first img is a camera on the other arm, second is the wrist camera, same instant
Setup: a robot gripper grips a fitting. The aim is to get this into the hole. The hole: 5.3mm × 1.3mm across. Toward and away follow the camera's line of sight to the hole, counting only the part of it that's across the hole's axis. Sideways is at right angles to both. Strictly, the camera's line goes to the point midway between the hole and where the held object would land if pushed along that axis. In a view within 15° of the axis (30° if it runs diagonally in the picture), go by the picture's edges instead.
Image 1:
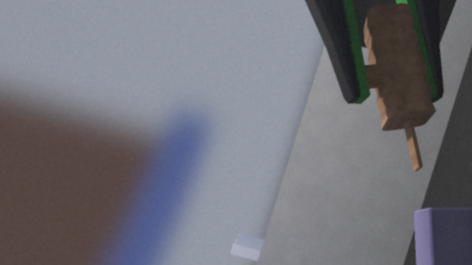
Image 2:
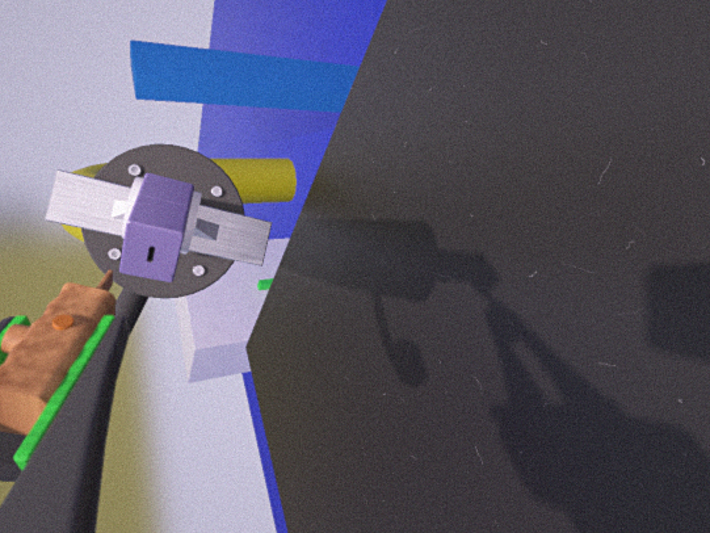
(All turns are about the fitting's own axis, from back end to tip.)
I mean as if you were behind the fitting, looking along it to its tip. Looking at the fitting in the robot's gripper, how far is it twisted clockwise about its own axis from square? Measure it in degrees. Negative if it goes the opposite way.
18
